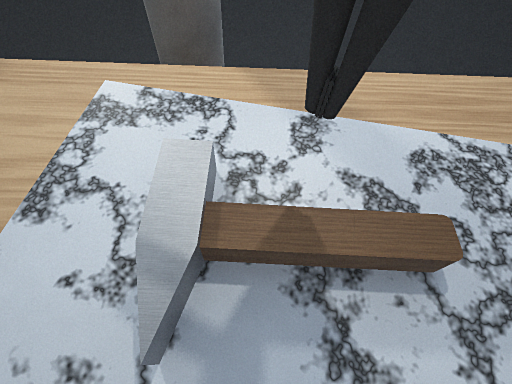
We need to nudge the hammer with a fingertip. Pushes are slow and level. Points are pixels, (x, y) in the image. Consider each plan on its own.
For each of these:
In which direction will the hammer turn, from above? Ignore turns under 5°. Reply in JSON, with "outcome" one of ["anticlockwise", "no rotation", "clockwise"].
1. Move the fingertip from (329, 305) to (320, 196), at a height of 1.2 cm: {"outcome": "anticlockwise"}
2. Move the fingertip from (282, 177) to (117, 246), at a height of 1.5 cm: {"outcome": "anticlockwise"}
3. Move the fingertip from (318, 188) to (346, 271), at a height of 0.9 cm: {"outcome": "clockwise"}
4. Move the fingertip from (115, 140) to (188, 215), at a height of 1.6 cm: {"outcome": "clockwise"}
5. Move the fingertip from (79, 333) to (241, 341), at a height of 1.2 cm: {"outcome": "anticlockwise"}
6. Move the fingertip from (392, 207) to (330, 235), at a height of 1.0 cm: {"outcome": "clockwise"}
